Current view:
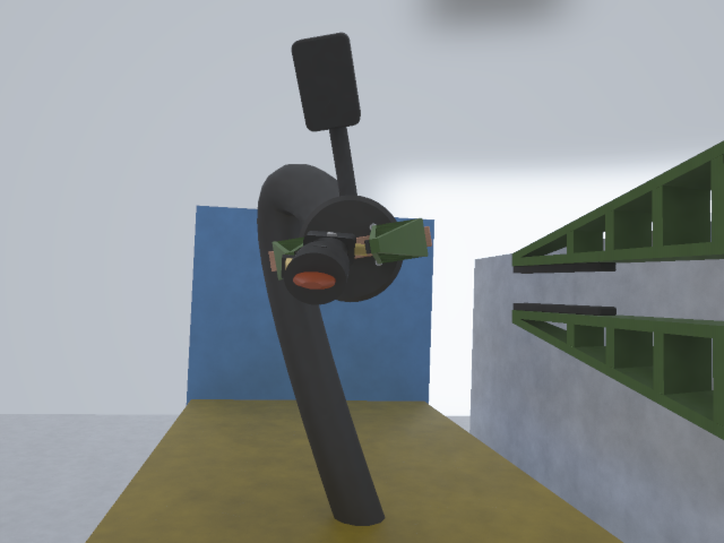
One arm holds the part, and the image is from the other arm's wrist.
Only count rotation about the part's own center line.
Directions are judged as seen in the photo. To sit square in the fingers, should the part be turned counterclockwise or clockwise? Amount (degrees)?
Counterclockwise, 13°

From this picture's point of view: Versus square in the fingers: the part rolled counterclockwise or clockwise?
Clockwise
